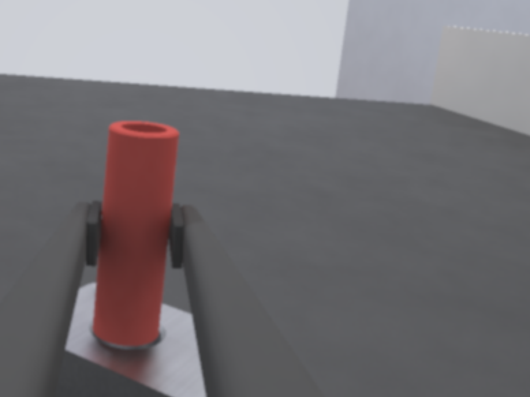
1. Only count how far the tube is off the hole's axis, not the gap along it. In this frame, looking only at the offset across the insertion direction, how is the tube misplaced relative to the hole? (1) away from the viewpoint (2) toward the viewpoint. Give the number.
2
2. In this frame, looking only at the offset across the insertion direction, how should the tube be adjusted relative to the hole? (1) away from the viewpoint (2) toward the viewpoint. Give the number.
1
